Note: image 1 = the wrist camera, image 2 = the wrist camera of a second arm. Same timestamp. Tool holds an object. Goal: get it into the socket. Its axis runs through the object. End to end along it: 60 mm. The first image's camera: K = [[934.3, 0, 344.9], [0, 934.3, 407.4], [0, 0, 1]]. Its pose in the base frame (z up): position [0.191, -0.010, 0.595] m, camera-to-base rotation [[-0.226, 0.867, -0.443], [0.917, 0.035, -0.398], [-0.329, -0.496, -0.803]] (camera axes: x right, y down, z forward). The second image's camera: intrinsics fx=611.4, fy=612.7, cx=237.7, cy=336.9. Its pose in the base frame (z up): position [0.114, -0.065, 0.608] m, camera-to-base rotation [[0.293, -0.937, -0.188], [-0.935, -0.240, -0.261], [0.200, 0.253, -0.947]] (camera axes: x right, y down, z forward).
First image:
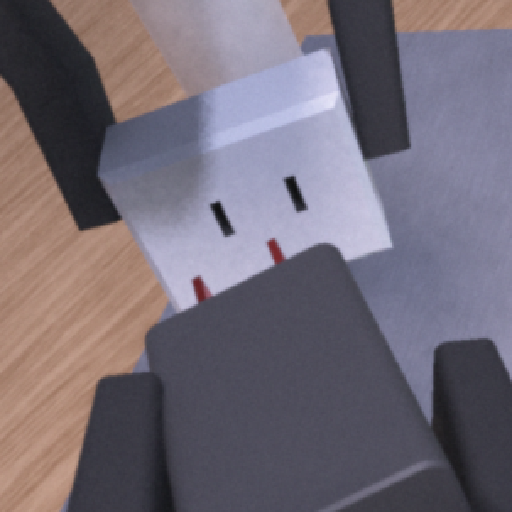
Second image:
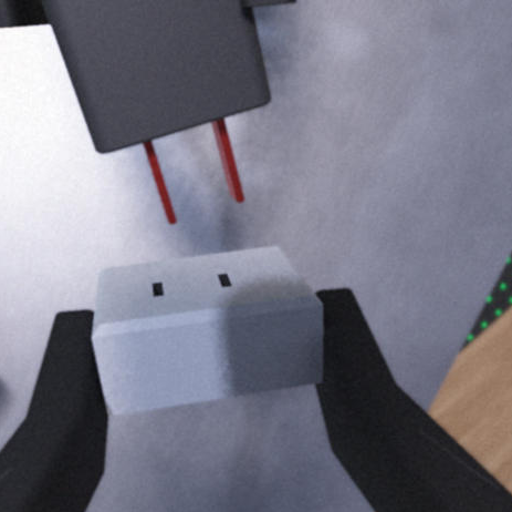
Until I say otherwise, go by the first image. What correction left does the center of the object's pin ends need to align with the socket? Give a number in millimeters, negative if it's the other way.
-3.3
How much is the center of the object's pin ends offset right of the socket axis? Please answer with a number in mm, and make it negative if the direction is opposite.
-3.3
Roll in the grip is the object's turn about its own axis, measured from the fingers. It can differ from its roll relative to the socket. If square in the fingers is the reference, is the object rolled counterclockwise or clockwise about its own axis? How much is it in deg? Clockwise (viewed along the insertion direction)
counterclockwise, 19°
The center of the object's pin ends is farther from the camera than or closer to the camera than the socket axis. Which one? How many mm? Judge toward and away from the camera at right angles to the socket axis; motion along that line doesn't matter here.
farther, 3.3 mm
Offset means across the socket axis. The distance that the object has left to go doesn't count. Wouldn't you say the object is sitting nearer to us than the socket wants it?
No
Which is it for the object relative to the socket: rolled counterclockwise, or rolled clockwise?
counterclockwise
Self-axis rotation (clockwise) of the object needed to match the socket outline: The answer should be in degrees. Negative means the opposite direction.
3
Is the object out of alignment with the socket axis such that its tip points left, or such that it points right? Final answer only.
left
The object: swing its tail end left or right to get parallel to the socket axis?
left
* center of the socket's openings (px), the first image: x=258, y=206
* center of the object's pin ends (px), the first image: x=241, y=272
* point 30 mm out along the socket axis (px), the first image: x=266, y=322
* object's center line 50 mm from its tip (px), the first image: x=320, y=500
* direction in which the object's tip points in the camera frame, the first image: [-0.26, -0.63, 0.73]
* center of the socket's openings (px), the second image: x=191, y=284
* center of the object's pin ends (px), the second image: x=204, y=209
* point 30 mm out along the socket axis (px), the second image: x=171, y=117
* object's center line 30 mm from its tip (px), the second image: x=153, y=31
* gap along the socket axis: 13.4 mm
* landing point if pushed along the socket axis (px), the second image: x=212, y=277
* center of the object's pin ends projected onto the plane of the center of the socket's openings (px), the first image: x=239, y=224
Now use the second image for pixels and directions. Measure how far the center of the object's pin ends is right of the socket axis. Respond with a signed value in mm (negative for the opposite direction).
4.0
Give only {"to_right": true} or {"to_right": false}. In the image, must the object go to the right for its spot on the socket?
{"to_right": false}
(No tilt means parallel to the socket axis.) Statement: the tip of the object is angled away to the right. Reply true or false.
true
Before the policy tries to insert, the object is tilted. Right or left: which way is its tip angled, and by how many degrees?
Right, 10 degrees
